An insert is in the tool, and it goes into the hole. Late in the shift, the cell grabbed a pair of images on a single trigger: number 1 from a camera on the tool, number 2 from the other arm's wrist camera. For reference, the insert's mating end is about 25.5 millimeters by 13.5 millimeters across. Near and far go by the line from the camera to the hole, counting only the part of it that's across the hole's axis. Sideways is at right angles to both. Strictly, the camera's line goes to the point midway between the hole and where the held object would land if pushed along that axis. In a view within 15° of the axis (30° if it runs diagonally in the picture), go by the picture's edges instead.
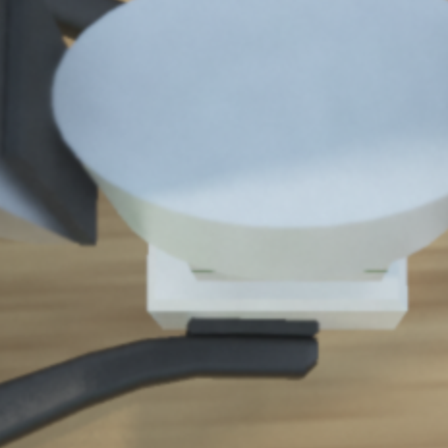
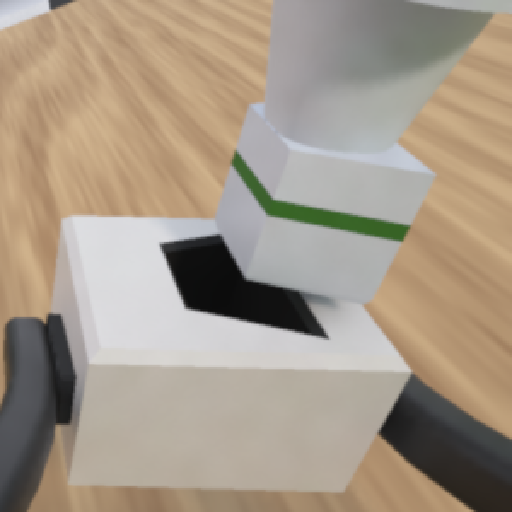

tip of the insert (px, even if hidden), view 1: (289, 233)
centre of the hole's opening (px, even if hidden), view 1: (278, 196)
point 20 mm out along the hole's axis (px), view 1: (277, 157)
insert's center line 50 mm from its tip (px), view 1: (289, 136)
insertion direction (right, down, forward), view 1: [0.00, 0.14, 0.99]
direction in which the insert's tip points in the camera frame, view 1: [0.00, 0.11, 0.99]
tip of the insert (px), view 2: (277, 253)
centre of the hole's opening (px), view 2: (230, 275)
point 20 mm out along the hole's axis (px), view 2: (277, 121)
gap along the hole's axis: 3 mm
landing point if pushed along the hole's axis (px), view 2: (271, 270)
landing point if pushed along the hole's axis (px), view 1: (289, 237)
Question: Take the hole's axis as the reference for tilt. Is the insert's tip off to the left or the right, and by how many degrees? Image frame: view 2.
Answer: The left, 2°
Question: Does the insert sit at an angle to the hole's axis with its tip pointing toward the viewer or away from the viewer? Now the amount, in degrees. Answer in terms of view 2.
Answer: toward, 1 degree
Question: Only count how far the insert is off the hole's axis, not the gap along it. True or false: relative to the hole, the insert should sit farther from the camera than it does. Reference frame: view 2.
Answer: False
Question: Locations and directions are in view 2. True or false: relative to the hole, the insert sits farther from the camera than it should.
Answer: True
